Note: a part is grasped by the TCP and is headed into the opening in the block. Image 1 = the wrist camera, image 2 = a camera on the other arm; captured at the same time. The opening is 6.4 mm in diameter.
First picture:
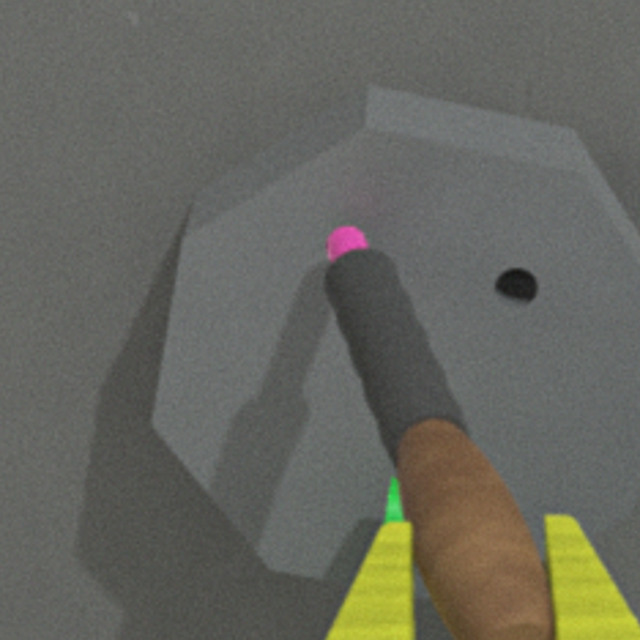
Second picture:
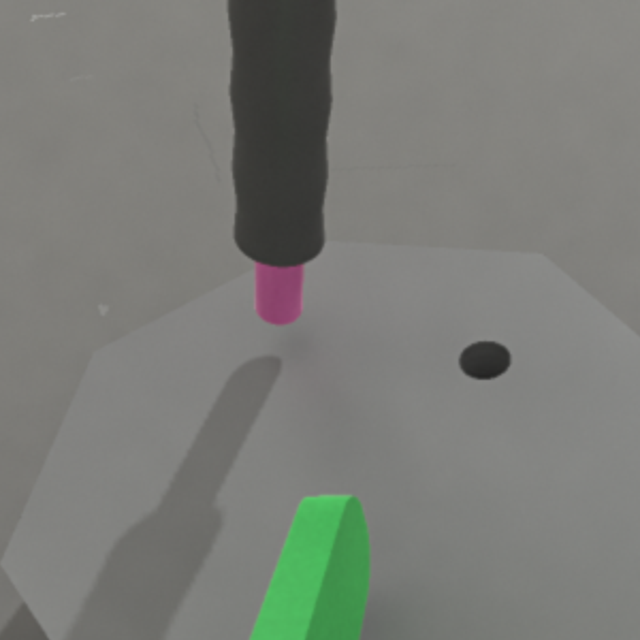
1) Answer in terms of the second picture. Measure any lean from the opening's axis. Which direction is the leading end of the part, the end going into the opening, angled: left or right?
left
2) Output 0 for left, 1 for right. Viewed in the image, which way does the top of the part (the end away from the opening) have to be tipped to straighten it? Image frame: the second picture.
0
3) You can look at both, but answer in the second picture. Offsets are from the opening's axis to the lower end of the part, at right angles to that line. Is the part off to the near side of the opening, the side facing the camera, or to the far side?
far
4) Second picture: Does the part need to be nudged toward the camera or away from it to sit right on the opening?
Toward it
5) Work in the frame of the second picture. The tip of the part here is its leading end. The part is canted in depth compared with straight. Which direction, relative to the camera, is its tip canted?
Away from the camera
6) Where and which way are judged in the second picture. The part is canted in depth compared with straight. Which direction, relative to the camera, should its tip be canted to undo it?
Toward the camera
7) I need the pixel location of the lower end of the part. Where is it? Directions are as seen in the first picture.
[345, 244]
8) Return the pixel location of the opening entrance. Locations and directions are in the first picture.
[516, 288]
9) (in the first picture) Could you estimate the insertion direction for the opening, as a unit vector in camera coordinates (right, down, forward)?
[-0.02, -0.47, 0.88]
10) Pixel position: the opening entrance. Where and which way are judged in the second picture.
[485, 360]
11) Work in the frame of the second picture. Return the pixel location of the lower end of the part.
[278, 308]
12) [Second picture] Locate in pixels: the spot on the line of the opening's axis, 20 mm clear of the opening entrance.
[470, 234]
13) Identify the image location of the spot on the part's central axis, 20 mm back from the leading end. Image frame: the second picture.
[280, 181]
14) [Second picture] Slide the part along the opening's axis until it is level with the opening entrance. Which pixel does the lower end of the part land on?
[285, 329]
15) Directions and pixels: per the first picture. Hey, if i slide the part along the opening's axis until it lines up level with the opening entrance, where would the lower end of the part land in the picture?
[346, 234]
